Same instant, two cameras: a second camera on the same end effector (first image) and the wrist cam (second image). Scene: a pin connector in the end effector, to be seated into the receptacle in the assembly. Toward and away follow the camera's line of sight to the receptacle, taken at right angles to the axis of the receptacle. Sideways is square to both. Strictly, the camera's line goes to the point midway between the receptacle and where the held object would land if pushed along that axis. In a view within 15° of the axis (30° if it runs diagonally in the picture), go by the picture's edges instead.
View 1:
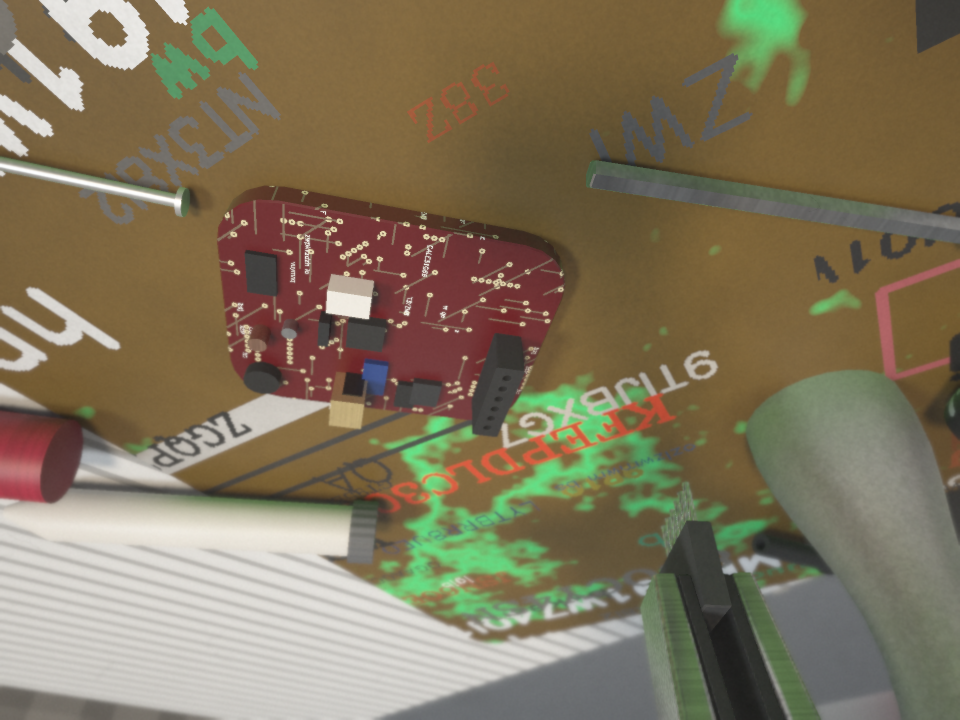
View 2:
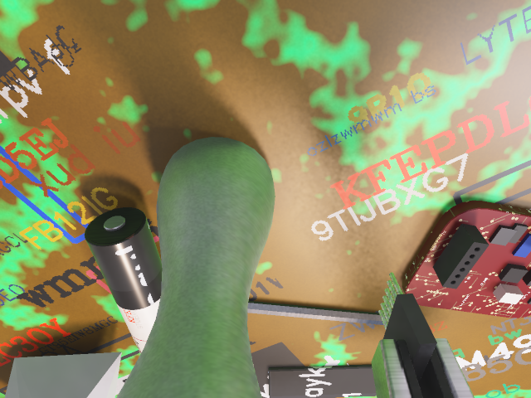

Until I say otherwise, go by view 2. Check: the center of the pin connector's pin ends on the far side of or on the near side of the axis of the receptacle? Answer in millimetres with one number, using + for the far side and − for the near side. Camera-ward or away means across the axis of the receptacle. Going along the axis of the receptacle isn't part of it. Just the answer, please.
-27
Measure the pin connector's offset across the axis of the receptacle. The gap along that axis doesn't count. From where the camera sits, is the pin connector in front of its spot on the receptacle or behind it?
in front
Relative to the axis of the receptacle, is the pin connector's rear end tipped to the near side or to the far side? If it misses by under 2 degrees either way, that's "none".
Far side
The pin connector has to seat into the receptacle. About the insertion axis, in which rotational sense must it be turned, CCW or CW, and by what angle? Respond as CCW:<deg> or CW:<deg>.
CW:12.4
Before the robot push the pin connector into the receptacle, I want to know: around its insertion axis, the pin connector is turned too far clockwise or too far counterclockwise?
Too far counterclockwise
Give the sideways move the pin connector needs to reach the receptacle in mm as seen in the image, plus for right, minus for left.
+27 mm
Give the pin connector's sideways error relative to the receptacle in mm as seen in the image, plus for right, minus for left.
-27 mm
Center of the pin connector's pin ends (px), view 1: [674, 506]
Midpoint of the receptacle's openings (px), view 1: [496, 404]
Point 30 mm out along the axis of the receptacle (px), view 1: [503, 531]
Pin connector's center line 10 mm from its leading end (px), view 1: [683, 551]
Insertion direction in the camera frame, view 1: [-0.02, -0.73, 0.68]
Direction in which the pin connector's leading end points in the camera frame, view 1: [0.04, -0.72, 0.69]
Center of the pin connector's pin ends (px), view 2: [385, 293]
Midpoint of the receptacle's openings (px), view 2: [464, 266]
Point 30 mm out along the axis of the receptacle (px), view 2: [507, 337]
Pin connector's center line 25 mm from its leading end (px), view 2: [417, 368]
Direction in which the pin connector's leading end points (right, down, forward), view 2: [-0.09, -0.59, 0.80]
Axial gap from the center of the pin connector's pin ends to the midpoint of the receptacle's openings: 20 mm
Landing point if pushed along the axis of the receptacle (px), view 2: [370, 248]
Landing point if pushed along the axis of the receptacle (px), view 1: [653, 428]
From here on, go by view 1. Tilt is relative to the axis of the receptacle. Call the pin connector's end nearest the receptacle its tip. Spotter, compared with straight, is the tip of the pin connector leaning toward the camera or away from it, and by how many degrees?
Away from the camera, 1.6°
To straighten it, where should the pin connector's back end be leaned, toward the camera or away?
It should be leaned away from the camera.
